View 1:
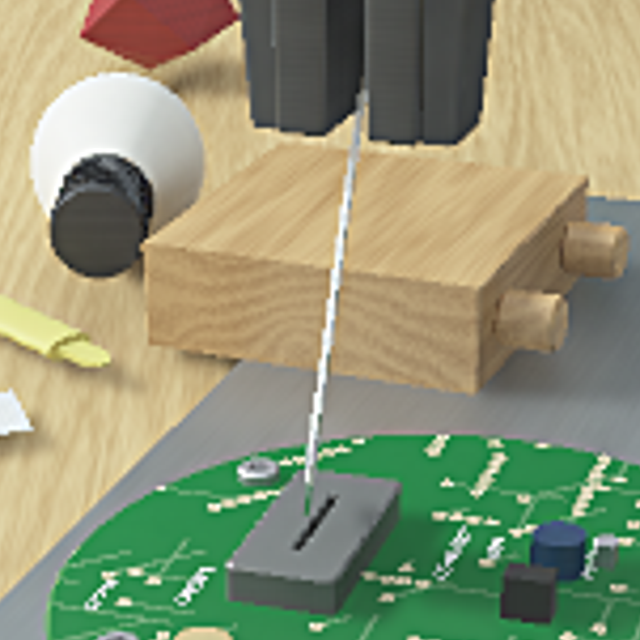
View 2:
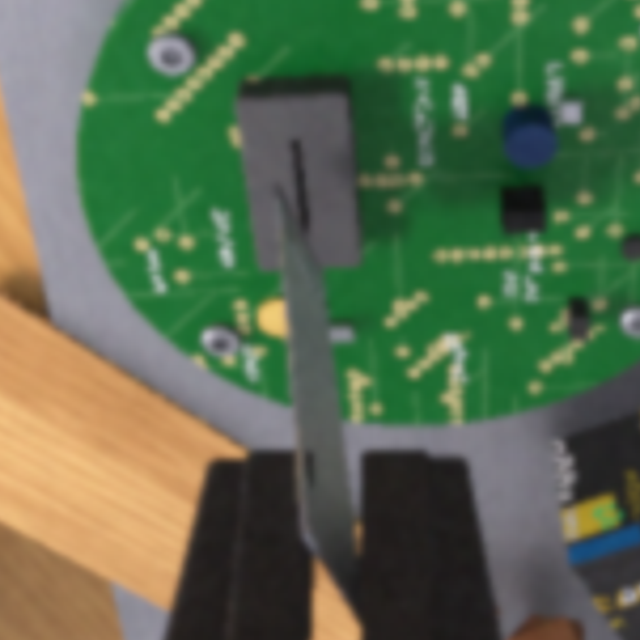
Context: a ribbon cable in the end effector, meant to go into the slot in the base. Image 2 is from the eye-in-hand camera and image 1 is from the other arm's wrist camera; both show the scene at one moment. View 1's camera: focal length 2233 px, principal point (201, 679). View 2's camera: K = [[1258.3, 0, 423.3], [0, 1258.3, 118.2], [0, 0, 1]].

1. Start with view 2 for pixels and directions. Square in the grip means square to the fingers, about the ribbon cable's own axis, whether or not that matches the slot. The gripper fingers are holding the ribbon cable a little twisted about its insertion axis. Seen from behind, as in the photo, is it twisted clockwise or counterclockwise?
Counterclockwise

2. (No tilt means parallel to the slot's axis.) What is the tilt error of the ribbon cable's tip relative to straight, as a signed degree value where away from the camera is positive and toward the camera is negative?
+7°

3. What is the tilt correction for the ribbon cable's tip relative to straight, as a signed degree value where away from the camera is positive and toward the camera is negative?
-7°

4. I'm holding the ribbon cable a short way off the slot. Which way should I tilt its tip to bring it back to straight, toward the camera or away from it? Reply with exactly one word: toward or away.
toward

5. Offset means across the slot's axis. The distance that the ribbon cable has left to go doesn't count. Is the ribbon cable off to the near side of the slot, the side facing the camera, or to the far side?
far

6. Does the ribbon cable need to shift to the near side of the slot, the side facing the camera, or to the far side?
near

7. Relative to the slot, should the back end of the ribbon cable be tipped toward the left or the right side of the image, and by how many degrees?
Toward the left side, 6 degrees

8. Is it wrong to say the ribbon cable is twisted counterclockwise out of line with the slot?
No
